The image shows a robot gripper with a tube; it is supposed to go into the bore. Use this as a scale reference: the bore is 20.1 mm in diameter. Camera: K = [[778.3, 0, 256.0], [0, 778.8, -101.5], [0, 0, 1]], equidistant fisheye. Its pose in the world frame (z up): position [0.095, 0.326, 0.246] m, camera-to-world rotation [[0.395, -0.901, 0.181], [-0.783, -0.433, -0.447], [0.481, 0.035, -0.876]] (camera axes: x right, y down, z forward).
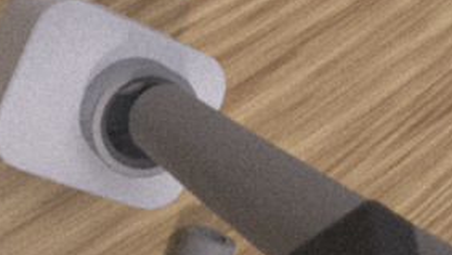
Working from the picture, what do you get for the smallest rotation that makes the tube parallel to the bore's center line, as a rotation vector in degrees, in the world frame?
[0, 0, 0]
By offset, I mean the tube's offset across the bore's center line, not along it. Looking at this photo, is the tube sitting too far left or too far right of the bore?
It's sitting too far right.
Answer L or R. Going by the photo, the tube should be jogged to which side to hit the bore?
L
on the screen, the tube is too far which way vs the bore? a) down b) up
b
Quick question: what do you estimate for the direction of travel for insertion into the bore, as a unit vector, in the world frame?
[0.00, 0.00, -1.00]
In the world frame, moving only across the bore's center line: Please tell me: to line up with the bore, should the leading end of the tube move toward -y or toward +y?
+y
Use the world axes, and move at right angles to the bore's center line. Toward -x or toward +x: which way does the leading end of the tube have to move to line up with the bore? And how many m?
0.0030 m -x
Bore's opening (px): [147, 123]
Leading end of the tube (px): [163, 119]
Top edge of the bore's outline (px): [146, 83]
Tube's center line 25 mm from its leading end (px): [209, 153]
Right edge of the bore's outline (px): [185, 118]
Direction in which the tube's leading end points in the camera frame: [-0.48, -0.03, 0.88]
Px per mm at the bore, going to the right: 3.9
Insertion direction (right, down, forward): [-0.48, -0.03, 0.88]
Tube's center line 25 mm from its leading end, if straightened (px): [209, 153]
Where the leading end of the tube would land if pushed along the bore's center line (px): [155, 113]
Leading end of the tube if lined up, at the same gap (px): [155, 129]
